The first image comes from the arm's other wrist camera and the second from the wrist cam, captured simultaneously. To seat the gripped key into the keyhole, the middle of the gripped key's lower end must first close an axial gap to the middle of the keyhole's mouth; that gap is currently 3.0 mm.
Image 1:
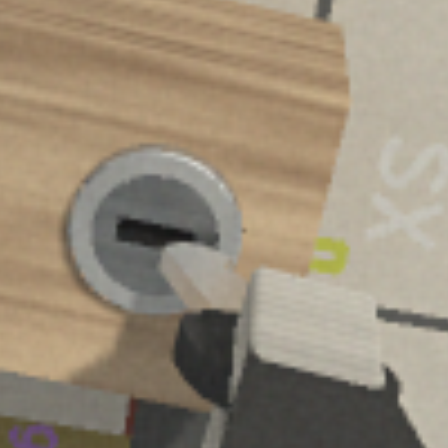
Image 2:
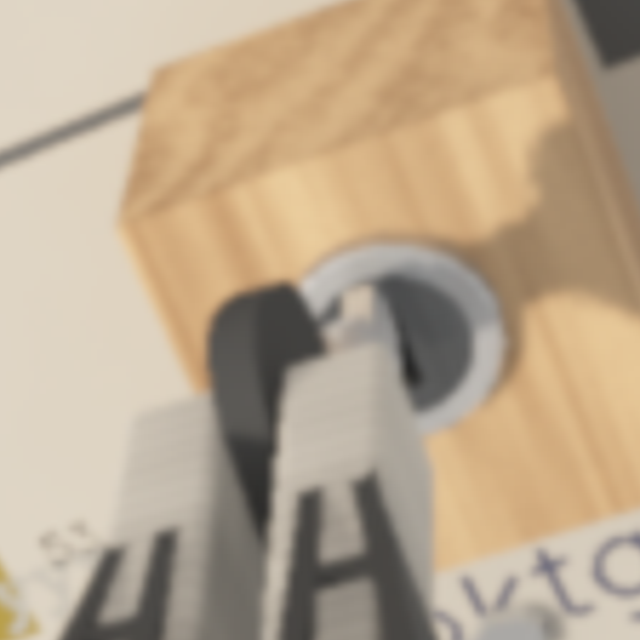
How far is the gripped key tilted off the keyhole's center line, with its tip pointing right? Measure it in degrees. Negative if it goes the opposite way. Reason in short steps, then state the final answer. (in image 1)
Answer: Tip at (190, 254)
10 mm back along its center line: (214, 284)
If it were straight, that would be at (186, 286)
The difference has a component of 28.0 px right
At about 9.16 px/mm, that's 28.0 / 9.16 = 3.1 mm
Its rear end leans asin(3.1 / 10) = 18° that way, so its tip points left
=> -18
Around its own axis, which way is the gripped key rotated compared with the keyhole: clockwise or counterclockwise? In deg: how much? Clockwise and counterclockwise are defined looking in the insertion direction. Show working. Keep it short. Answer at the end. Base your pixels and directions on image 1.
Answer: Across its tip, its midline runs from (187, 266) to (193, 243)
Matched to the keyhole, that would run from (188, 266) to (192, 243)
So it's rolled about 2° clockwise
=> clockwise, 2°
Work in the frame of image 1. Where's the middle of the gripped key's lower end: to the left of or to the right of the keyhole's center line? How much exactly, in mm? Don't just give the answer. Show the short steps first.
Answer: Tip at (190, 254), keyhole at (154, 235)
Gap along the axis ≈ 3.0 mm
Pushed straight in, it lands at (191, 245)
Its miss has a component of 38.1 px right
Scale that way ≈ 8.68 px/mm
Offset = 38.1 / 8.68 = 4.4 mm
=> right, 4.4 mm
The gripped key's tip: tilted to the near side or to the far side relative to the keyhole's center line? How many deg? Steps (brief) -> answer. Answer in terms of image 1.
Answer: Tip at (190, 254)
10 mm back along its center line: (214, 284)
If it were straight, that would be at (186, 286)
The difference has a component of 5.5 px to the near side
At about 8.54 px/mm, that's 5.5 / 8.54 = 0.6 mm
Its rear end leans asin(0.6 / 10) = 3° that way, so its tip points to the far side
=> far side, 3°
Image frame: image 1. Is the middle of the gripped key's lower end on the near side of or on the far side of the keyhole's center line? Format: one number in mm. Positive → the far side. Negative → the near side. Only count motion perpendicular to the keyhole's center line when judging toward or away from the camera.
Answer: 0.4
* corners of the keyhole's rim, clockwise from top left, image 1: (119, 215), (195, 232), (190, 256), (114, 239)
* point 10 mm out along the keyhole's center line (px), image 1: (148, 266)
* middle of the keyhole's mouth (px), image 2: (393, 347)
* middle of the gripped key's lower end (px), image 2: (377, 322)
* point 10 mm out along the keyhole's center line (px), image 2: (392, 402)
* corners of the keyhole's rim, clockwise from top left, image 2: (359, 311), (390, 301), (426, 382), (395, 393)
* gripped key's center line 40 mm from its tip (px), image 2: (273, 443)
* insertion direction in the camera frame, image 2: [-0.02, -0.49, 0.87]
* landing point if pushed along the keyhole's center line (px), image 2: (377, 306)
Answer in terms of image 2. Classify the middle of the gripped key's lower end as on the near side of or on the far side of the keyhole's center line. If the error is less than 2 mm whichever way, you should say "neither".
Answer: near side
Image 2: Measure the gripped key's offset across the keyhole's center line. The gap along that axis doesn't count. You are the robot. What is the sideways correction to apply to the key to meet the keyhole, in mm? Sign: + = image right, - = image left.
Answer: +1.4 mm
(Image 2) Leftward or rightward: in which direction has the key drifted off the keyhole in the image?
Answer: Leftward
